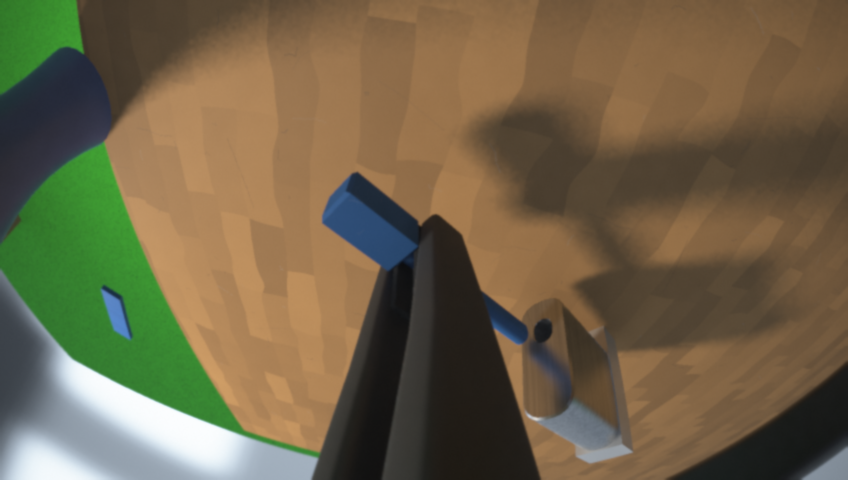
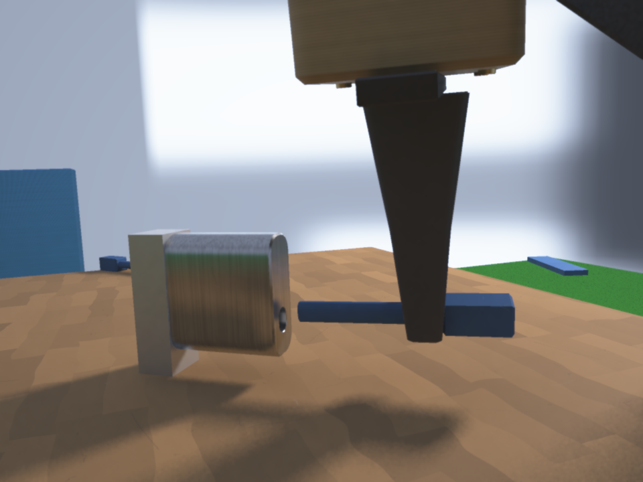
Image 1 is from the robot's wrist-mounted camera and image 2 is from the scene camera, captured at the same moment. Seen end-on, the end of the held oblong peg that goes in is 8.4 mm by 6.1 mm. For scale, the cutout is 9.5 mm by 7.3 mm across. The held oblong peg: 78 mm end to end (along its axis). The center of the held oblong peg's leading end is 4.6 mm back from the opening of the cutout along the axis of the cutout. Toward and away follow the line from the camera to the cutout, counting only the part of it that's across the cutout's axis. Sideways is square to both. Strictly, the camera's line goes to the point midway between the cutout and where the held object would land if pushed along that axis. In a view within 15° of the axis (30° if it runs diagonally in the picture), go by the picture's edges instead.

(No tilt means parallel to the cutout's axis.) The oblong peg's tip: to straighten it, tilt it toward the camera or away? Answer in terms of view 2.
Away, by 2.9°.
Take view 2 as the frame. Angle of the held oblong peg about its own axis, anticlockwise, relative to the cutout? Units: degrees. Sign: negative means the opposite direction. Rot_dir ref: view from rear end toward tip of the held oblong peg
9.3
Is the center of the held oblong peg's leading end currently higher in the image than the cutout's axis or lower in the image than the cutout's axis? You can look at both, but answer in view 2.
Higher
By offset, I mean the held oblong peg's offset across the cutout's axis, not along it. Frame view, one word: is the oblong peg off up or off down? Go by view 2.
up
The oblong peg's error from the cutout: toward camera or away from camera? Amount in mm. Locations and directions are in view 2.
Away from camera, 5.5 mm.
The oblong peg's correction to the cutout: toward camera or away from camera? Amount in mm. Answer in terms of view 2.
Toward camera, 5.5 mm.
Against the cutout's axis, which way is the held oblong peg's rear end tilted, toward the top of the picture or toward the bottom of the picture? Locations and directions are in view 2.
Up
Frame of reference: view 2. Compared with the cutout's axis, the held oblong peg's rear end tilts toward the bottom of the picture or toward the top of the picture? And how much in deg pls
1.7 degrees up
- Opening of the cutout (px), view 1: (542, 330)
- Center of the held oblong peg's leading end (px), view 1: (521, 334)
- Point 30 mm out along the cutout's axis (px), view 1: (494, 284)
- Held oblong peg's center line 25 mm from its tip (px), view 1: (475, 300)
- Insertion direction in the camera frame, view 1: [0.67, 0.60, 0.44]
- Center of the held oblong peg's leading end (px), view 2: (299, 311)
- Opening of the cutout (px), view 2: (282, 319)
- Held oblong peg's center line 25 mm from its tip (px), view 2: (363, 312)
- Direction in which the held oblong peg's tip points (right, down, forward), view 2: [-0.97, 0.02, 0.25]
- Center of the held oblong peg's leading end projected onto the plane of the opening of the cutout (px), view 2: (288, 310)
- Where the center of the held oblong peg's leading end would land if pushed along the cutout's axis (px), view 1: (527, 340)
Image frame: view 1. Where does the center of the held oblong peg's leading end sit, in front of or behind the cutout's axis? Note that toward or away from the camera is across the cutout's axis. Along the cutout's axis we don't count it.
Behind
